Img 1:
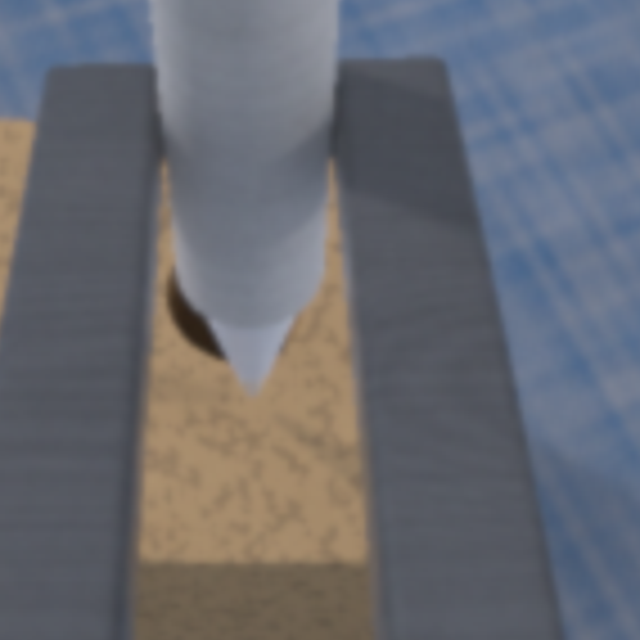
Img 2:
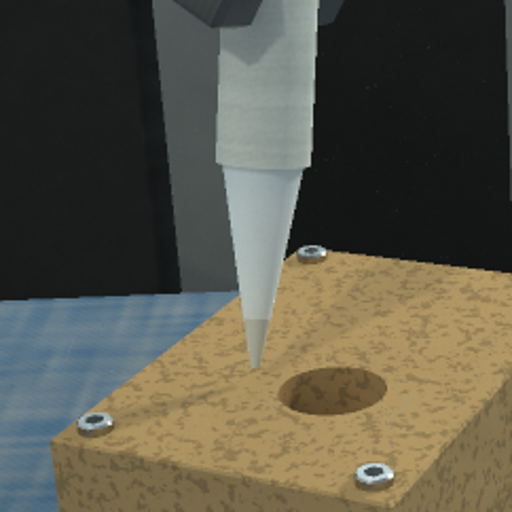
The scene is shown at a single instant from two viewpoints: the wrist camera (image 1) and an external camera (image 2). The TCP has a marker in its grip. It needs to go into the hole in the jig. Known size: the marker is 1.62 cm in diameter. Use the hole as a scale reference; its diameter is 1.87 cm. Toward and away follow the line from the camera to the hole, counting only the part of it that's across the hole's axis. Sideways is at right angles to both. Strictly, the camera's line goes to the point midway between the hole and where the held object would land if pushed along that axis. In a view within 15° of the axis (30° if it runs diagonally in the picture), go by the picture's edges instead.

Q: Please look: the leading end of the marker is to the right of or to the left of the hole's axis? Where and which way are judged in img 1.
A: right
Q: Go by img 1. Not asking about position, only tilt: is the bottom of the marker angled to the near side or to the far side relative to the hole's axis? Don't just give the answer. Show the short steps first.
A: Bottom at (252,391)
50 mm back along its center line: (248,197)
If it were straight, that would be at (362,199)
The difference has a component of 43.5 px to the near side
At about 8.15 px/mm, that's 43.5 / 8.15 = 5.3 mm
Its top leans asin(5.3 / 50) = 6° that way, so its bottom points to the far side
So: far side
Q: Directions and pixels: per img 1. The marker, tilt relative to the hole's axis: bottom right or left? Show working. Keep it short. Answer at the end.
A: Bottom at (252,391)
50 mm back along its center line: (248,197)
If it were straight, that would be at (362,199)
The difference has a component of 101.2 px left
At about 9.74 px/mm, that's 101.2 / 9.74 = 10.4 mm
Its top leans asin(10.4 / 50) = 12° that way, so its bottom points right
So: right
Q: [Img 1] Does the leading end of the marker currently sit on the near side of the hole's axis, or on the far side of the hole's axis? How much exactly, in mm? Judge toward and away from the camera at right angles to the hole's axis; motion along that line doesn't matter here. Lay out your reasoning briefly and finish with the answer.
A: Img 1: bottom at (252,391), hole at (234,299)
Img 2: bottom at (255,367), hole at (332,390)
Let g be the gap along the axis, d the offset away from img 1's camera, and s the offset to the right in img 1
s ≈ 7.6 mm
In img 1 it looks -9.6 mm out along the axis: 0.49 g + 0.87 d - 0.03 s = -9.6
In img 2 it looks 4.9 mm out along the axis: 0.9 g - 0.37 d - 0.24 s = 4.9
Solving: g = 2.5 mm, d = -12.2 mm
So: near side, 12.2 mm
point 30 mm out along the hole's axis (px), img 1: (290,186)
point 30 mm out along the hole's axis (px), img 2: (320,225)
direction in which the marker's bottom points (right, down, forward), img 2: [-0.04, 0.99, 0.15]
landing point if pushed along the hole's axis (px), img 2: (256,380)
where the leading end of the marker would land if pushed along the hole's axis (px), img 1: (247,399)
